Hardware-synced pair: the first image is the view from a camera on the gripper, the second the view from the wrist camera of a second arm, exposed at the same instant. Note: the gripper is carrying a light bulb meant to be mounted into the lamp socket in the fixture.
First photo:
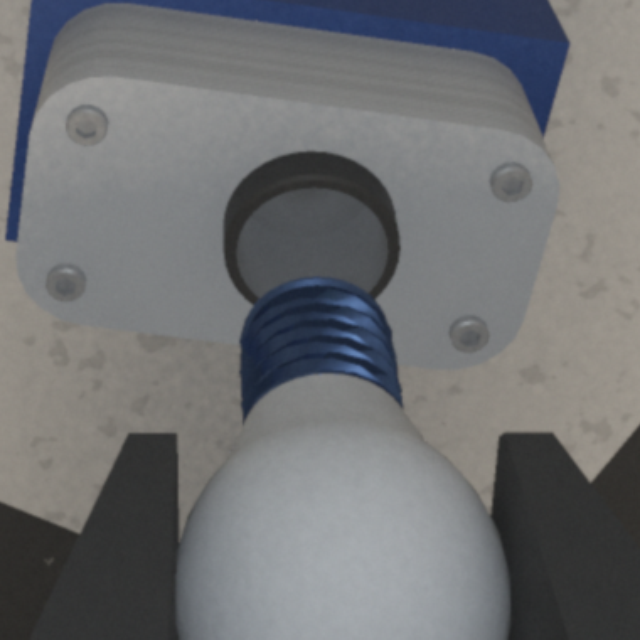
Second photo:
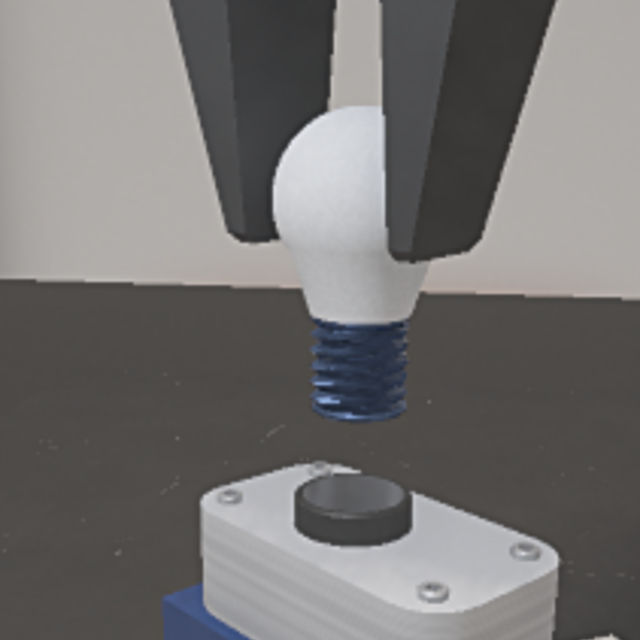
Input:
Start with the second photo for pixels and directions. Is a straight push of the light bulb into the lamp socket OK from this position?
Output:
Yes. It's lined up and straight, so slide it straight in.
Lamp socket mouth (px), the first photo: [312, 252]
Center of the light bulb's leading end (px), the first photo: [315, 335]
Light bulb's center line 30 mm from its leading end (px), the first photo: [341, 597]
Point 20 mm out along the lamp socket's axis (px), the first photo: [325, 385]
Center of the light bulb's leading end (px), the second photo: [358, 409]
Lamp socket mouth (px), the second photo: [353, 492]
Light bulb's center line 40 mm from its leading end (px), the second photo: [364, 117]
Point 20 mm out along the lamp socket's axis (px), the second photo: [356, 360]
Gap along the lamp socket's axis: 12.8 mm
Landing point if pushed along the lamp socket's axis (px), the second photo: [356, 493]
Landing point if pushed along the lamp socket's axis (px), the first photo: [307, 254]
